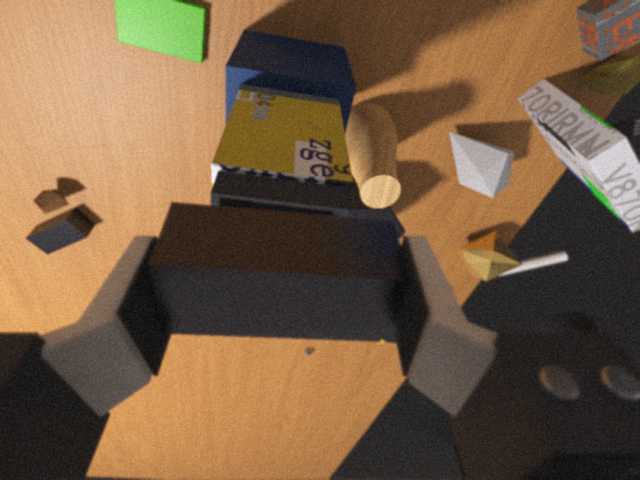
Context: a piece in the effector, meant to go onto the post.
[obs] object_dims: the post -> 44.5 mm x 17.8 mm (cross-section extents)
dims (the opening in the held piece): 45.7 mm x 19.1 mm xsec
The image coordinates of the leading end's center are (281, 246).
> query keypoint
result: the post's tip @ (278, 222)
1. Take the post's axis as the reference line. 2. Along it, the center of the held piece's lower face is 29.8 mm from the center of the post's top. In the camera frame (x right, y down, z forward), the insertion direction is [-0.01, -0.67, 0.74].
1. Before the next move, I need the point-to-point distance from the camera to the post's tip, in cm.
12.1 cm

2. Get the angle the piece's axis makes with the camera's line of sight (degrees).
44.6

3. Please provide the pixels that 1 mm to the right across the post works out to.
3.0

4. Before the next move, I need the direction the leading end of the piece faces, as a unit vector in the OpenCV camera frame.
[-0.06, -0.68, 0.73]

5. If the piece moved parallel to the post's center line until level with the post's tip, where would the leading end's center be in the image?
(286, 178)

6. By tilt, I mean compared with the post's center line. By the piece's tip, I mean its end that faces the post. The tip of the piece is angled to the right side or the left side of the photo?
It is angled to the left side.

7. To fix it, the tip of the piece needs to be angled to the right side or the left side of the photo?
It needs to be angled to the right side.

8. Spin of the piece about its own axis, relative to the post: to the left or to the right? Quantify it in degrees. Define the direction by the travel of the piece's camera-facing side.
0.0 deg

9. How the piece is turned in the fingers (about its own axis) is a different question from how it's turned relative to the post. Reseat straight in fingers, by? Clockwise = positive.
-9.1°

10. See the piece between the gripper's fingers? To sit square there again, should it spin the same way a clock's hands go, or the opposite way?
It should spin the opposite way to a clock's hands, by 9.1°.

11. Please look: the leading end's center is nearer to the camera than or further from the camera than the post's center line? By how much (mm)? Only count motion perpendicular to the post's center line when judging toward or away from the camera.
18 mm nearer

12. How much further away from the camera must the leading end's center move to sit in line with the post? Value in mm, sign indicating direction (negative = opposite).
+18
